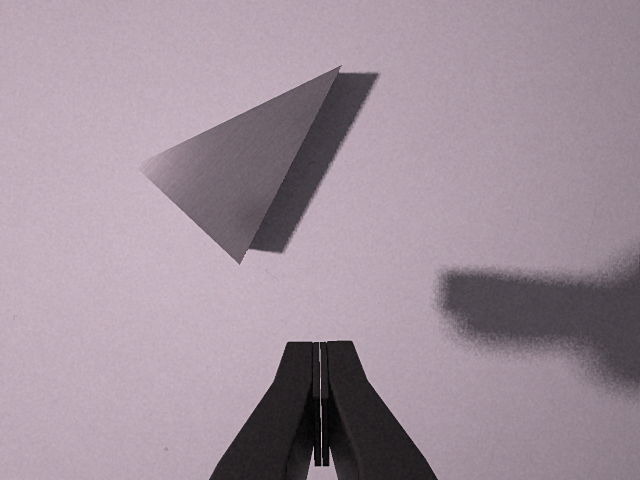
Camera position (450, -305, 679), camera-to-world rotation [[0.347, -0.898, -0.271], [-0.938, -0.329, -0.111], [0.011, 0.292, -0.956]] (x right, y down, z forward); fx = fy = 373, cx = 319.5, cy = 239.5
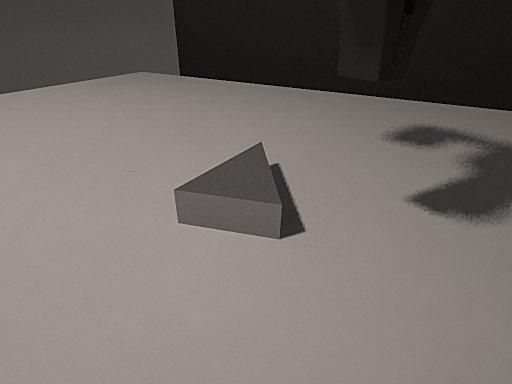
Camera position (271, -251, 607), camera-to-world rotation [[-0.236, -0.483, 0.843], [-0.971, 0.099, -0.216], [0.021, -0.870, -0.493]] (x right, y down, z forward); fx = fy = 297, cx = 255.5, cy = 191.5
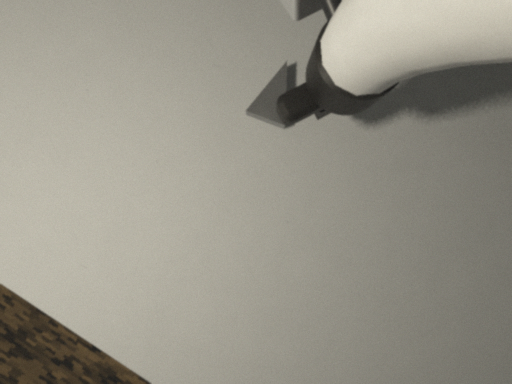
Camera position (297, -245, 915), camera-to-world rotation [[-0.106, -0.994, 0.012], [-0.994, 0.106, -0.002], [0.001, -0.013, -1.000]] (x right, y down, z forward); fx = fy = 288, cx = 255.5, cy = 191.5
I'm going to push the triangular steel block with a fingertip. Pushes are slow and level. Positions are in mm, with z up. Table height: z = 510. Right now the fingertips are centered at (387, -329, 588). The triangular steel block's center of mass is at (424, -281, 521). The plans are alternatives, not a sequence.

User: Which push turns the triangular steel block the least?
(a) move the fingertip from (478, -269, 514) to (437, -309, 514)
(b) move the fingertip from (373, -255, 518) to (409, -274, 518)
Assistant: (b)

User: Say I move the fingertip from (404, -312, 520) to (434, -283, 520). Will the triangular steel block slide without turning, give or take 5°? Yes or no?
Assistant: No

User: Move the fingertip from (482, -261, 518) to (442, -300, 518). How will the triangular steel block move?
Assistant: It slides, and turns clockwise by about 35° (seen from above).

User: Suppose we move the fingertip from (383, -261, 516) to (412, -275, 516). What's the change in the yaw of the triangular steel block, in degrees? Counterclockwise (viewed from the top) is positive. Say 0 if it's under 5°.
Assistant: 0

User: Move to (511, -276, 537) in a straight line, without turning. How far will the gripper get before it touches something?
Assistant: All the way

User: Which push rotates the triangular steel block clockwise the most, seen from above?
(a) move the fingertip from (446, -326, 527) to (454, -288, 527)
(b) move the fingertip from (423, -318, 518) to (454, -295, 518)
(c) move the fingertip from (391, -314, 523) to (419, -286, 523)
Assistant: (c)
